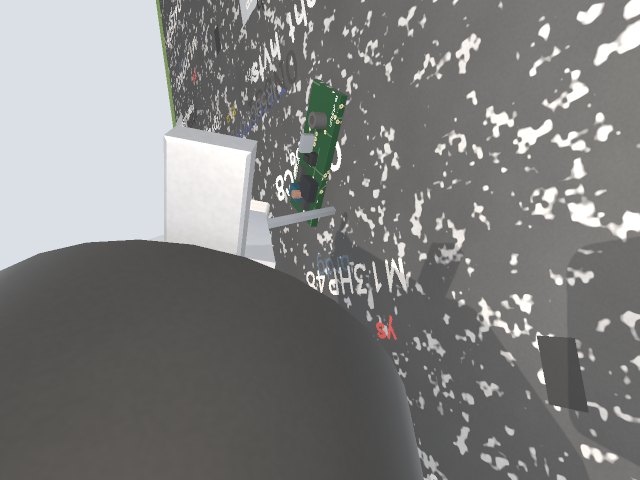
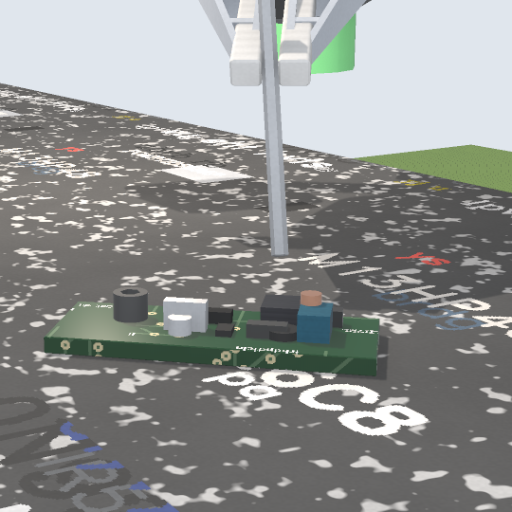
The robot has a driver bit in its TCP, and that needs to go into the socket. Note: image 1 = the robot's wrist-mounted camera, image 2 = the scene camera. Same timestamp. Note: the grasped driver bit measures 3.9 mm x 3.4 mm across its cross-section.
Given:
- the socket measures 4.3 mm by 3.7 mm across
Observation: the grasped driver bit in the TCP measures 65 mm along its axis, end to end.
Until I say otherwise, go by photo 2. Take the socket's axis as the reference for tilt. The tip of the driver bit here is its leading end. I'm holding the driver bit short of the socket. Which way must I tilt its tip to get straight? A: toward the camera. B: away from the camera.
B
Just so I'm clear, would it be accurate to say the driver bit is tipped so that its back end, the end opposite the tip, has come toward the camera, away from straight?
No
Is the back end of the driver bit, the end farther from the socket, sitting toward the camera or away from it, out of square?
Away from it
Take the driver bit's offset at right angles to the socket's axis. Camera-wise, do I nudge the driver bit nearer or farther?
nearer
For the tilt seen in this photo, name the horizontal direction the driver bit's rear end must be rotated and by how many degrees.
Right, 3°
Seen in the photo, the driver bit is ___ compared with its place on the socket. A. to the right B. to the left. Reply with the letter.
A
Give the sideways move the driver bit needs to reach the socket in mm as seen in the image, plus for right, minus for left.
-32.4 mm
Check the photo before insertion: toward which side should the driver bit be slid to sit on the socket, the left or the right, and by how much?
The left, 32.4 mm
